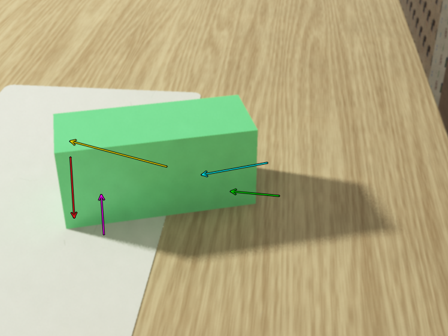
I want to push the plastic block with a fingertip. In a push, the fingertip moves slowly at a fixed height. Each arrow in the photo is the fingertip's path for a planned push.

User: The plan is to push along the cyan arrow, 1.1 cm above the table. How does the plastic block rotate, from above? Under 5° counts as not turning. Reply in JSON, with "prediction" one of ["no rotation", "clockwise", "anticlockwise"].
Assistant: {"prediction": "no rotation"}
